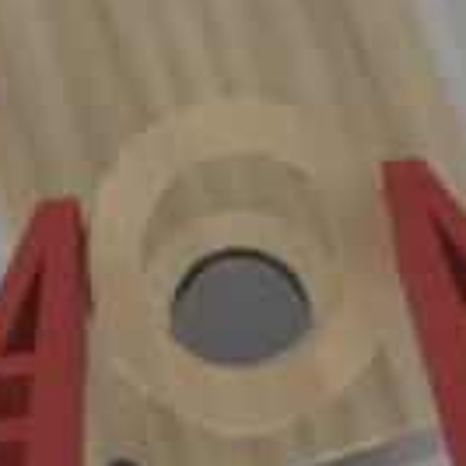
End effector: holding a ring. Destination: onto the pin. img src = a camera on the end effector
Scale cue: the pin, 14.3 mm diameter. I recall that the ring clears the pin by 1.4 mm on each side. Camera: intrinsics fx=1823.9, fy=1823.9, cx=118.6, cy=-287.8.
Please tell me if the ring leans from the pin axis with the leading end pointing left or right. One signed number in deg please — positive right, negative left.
-11

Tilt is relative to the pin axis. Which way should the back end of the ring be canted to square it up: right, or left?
It should be canted left.

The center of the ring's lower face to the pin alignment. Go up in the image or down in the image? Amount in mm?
Down, 8.1 mm

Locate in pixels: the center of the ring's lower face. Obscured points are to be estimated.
[232, 258]

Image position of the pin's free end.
[242, 346]

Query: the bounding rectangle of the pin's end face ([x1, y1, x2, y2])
[182, 283, 303, 410]

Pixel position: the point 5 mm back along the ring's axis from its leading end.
[244, 259]

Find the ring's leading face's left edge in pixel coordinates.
[81, 258]

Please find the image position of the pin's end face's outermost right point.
[303, 346]

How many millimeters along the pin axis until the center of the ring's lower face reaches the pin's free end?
Can't tell exactly when looking along the axis: probably 4 to 23 mm. A look from the side would help.

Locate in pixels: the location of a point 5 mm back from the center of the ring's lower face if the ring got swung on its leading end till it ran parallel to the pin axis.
[232, 259]

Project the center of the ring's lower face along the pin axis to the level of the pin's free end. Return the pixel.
[233, 255]
